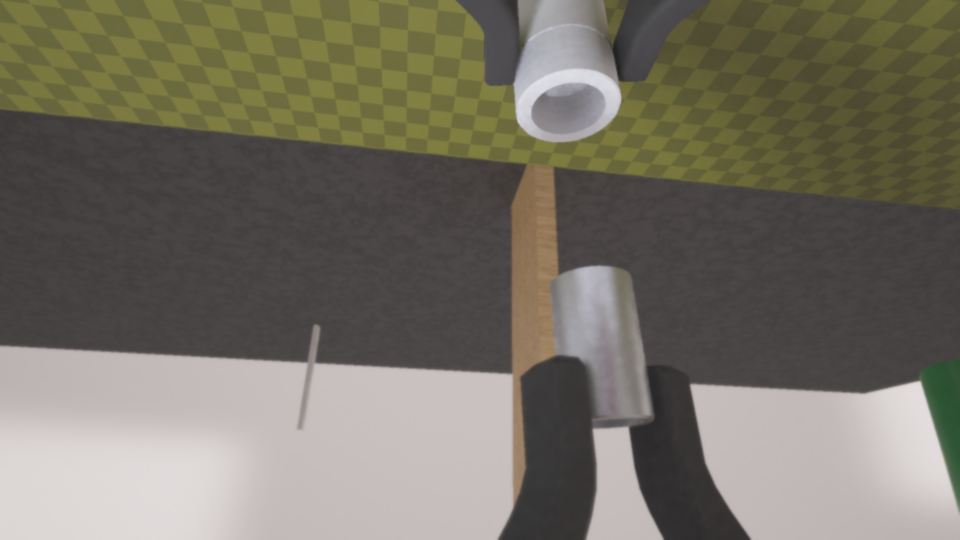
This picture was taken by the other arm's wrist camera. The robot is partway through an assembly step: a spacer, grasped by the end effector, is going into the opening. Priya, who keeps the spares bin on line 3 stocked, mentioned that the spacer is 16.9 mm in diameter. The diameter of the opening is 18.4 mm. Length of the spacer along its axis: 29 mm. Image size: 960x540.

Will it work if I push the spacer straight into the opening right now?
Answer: Yes. It's lined up and straight, so guide it straight in.
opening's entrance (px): x=568, y=110
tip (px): x=589, y=282
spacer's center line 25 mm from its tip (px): x=605, y=404
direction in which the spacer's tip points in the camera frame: [-0.03, -0.91, 0.41]
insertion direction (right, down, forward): [-0.03, -0.91, 0.41]

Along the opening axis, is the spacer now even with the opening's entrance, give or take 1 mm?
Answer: no
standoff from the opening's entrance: 46.5 mm
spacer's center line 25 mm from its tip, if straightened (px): x=605, y=404
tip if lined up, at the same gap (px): x=589, y=282
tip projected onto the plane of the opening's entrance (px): x=568, y=110
